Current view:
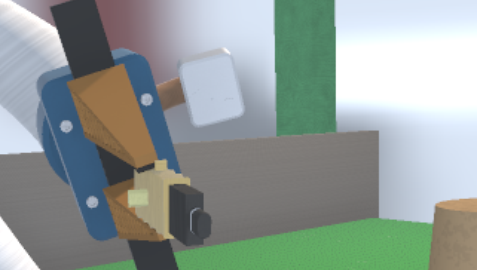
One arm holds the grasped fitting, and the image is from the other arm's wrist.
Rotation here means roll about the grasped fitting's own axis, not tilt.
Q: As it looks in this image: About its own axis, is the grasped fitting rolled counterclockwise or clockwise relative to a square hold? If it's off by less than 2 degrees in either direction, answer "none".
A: Clockwise
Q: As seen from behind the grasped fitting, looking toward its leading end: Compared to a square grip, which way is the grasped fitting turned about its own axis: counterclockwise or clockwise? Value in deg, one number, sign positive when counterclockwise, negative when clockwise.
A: +17
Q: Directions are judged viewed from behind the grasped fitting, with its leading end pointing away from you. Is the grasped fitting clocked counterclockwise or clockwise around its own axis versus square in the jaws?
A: Counterclockwise
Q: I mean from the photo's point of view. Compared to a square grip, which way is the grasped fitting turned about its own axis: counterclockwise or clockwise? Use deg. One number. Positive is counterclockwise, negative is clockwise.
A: -17
